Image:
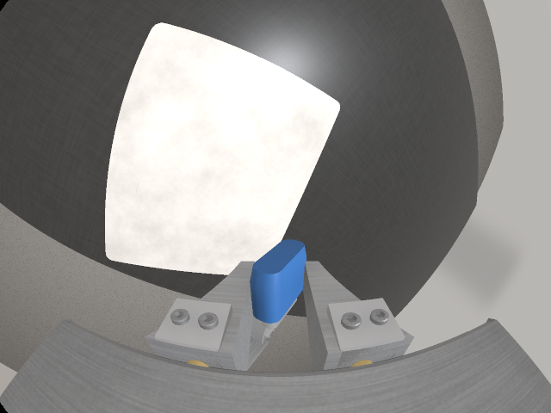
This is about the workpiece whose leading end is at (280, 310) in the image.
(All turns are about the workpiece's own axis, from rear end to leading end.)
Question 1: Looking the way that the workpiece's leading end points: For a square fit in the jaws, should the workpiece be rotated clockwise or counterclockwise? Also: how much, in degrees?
28 degrees counterclockwise
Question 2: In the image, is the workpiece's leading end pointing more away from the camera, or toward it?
Away
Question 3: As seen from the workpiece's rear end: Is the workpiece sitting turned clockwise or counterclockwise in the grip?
Clockwise
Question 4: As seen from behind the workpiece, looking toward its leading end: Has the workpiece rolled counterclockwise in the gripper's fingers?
No
